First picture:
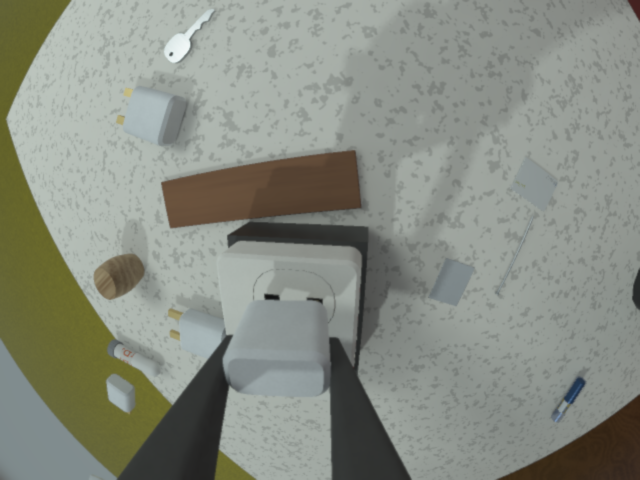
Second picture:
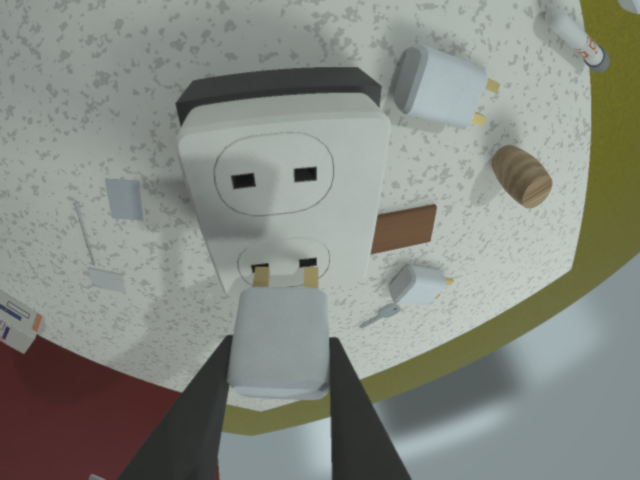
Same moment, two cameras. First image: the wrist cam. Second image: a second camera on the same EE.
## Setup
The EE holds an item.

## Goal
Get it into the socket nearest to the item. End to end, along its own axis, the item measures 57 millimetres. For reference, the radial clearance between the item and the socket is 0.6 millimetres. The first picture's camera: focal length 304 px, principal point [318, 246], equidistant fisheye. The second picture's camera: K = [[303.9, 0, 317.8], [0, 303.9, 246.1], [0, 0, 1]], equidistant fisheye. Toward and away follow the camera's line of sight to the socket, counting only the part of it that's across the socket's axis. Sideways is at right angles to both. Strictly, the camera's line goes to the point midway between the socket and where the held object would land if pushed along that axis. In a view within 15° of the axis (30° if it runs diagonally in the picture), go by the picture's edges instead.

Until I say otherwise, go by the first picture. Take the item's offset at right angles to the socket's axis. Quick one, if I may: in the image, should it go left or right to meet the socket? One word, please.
right
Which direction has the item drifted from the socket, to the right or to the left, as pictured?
It has drifted to the left.
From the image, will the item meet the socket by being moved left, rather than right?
No
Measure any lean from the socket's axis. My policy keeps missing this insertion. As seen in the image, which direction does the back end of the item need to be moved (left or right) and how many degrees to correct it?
Left, 7 degrees
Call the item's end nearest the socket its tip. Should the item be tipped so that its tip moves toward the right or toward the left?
Its tip should move toward the right.
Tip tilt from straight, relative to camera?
6° away from the camera.
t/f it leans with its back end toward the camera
true
